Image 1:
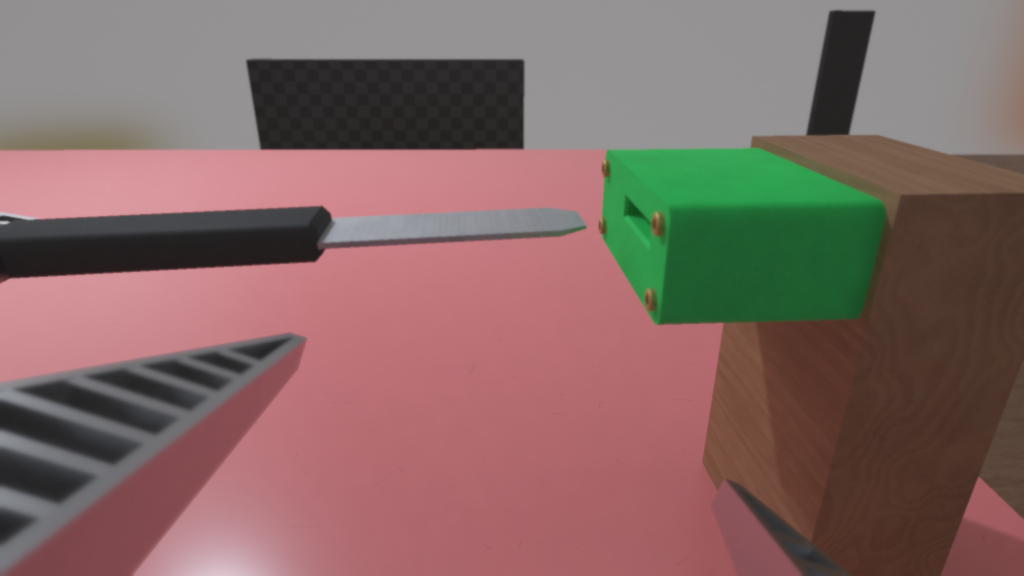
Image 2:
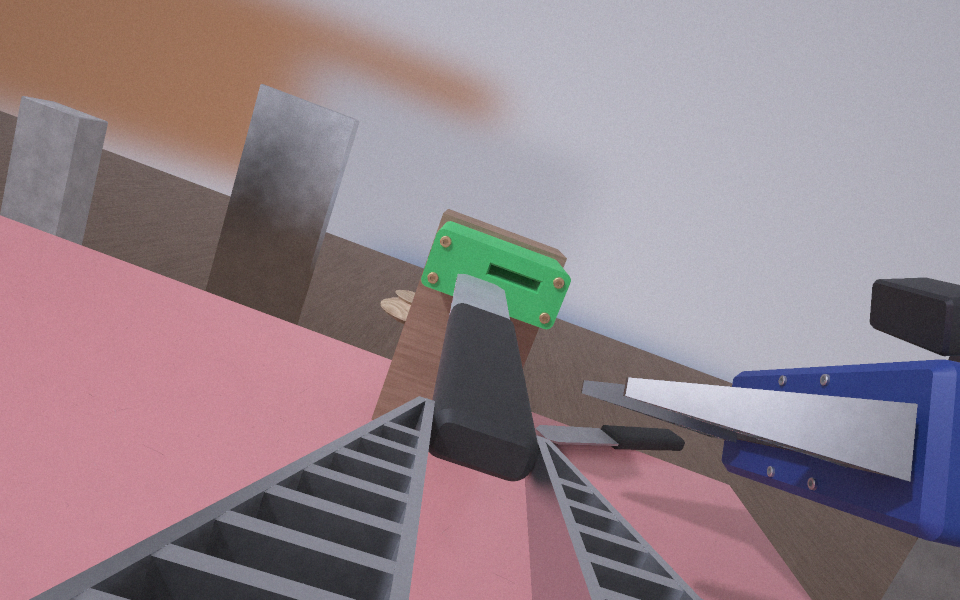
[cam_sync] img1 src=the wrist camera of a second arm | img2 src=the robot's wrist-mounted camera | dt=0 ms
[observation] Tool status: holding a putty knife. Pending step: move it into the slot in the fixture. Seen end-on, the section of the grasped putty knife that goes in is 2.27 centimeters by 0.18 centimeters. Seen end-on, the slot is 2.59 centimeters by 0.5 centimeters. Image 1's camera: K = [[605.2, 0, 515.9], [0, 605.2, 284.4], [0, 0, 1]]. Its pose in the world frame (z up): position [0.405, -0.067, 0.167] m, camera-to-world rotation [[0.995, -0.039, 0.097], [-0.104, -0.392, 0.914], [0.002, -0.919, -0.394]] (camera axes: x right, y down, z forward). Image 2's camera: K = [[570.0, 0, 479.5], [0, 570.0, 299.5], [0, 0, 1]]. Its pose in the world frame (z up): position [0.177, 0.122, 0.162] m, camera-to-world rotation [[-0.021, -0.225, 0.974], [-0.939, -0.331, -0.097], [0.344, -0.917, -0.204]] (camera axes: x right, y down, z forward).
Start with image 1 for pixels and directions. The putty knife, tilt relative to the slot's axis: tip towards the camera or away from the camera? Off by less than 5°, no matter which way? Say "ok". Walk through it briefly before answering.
If it were straight, the putty knife would be seen about 80° from end-on
It's seen about 79° from end-on
Its back end leans 80 - 79 = 1° towards the camera, so its tip points away from the camera
Answer: ok
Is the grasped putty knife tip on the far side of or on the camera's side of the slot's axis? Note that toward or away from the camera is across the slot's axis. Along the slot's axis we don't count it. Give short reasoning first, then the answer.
Tip at x=581, y=219, slot at x=636, y=220
Gap along the axis ≈ 11.7 mm
Pushed straight in, it lands at x=621, y=219
Its miss has a component of 14.7 px away from the camera
Scale that way ≈ 0.9 px/mm
Offset = 14.7 / 0.9 = 16.3 mm
Answer: Far side
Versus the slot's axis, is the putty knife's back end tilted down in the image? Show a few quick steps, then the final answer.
Tip at x=581, y=219
50 mm back along its center line: x=407, y=228
If it were straight, that would be at x=407, y=222
The difference has a component of 5.7 px down in the image
At about 3.54 px/mm, that's 5.7 / 3.54 = 1.6 mm
Its back end leans asin(1.6 / 50) = 2° that way, so its tip points up in the image
Answer: Yes
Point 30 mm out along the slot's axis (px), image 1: x=523, y=222
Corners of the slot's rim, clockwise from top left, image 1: x=625, y=198, x=650, y=226, x=648, y=245, x=624, y=215
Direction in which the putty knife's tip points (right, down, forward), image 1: [1.00, -0.06, 0.07]
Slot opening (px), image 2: x=514, y=278
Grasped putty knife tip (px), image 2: x=480, y=280
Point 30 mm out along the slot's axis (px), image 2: x=517, y=290
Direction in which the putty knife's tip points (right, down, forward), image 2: [0.00, -0.24, 0.97]
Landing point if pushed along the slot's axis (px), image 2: x=481, y=275
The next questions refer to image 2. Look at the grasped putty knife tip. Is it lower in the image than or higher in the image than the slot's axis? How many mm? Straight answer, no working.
1.3 mm higher
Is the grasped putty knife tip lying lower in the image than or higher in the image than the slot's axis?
Higher
